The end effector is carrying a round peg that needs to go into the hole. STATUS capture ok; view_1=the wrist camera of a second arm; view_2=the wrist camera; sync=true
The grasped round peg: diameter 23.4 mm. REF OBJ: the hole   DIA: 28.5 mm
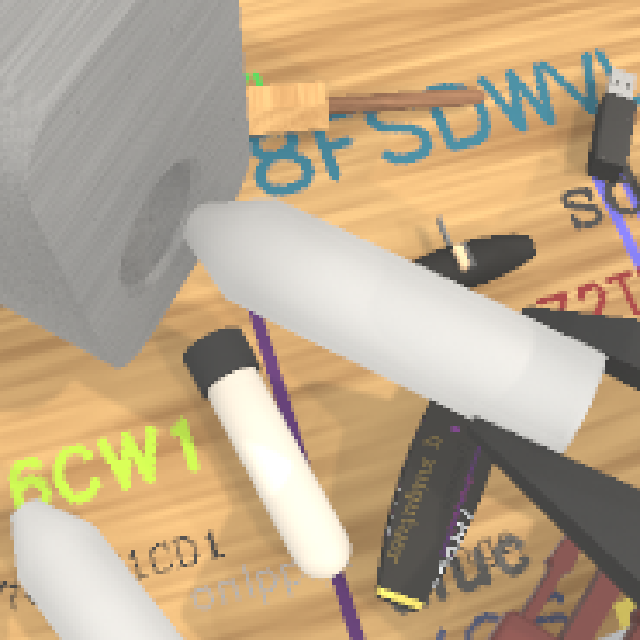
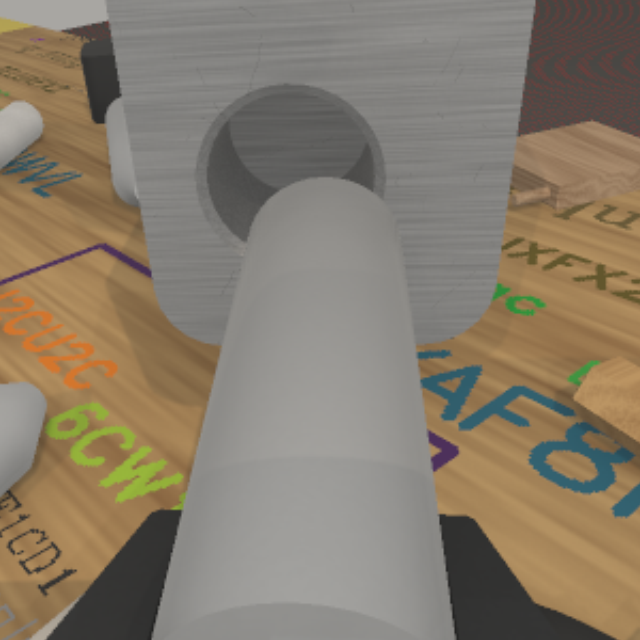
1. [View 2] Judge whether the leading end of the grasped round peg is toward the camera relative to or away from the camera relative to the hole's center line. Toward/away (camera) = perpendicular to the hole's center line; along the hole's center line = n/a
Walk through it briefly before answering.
View 2: leading end at (325, 214), hole at (289, 183)
View 1: leading end at (194, 221), hole at (162, 227)
Let g be the gap along the axis, d the offset away from view 2's camera, and s the offset to the right in view 2
s ≈ 6.5 mm
In view 2 it looks 4.0 mm out along the axis: 0.36 g + 0.93 d - 0.06 s = 4.0
In view 1 it looks 5.5 mm out along the axis: 0.94 g + 0.3 d + 0.16 s = 5.5
Solving: g = 3.7 mm, d = 3.3 mm
Answer: away

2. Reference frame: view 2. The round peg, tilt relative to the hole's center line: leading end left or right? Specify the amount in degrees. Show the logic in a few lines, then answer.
Leading end at (325, 214)
50 mm back along its center line: (316, 392)
If it were straight, that would be at (316, 392)
The difference has a component of 0.0 px left
At about 8.78 px/mm, that's 0.0 / 8.78 = 0.0 mm
Its tail end leans asin(0.0 / 50) = 0° that way
Answer: 0°
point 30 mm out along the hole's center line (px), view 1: (290, 289)
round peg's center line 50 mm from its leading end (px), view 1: (407, 324)
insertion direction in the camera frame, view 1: [-0.88, -0.42, 0.23]
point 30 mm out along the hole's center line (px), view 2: (276, 265)
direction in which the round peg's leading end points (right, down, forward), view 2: [0.09, -0.60, 0.79]
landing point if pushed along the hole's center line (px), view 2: (326, 206)
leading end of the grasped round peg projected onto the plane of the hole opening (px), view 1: (179, 214)
